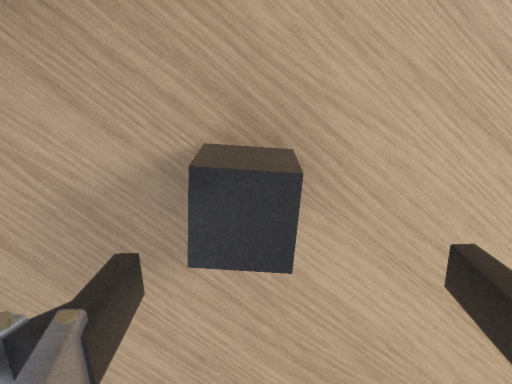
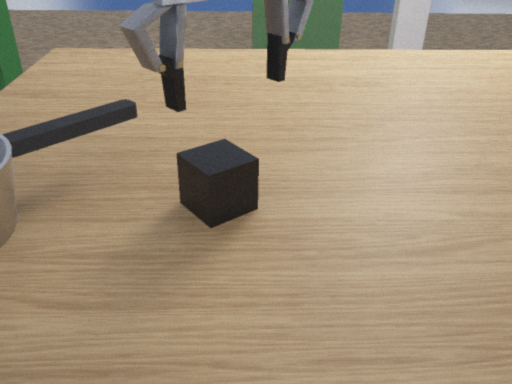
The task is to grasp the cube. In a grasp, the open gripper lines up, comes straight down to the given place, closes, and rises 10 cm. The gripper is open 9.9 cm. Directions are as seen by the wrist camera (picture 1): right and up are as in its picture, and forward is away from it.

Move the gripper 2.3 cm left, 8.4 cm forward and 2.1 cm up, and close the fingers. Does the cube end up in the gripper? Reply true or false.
true
